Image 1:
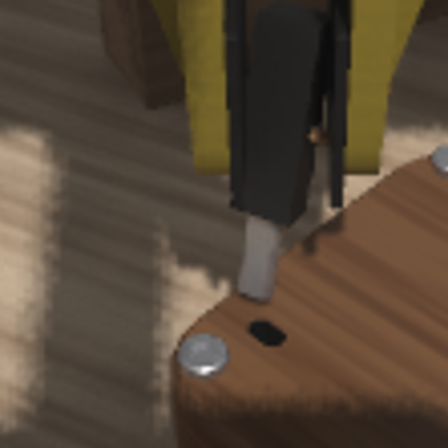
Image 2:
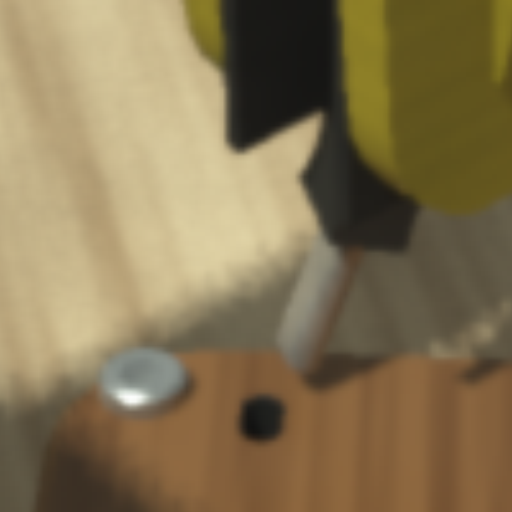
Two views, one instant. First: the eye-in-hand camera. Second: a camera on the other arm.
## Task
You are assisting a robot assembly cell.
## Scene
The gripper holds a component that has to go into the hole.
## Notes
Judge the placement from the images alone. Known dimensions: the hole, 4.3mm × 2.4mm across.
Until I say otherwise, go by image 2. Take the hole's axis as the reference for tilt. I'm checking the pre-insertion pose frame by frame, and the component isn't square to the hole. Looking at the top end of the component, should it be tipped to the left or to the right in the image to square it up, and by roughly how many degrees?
To the left, about 17°
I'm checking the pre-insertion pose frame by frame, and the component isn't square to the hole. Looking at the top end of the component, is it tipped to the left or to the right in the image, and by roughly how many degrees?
To the right, about 17°
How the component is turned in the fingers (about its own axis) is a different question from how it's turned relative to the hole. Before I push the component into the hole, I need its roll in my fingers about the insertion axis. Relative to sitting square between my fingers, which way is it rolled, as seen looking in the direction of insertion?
Clockwise
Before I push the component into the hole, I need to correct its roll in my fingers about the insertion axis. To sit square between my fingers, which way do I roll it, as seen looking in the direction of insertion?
Counterclockwise
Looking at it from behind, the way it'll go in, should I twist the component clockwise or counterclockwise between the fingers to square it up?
counterclockwise
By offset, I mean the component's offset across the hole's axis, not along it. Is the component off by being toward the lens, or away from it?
Away from the lens, 3.3 mm.
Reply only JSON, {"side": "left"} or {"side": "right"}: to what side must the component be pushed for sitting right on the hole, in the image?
{"side": "left"}
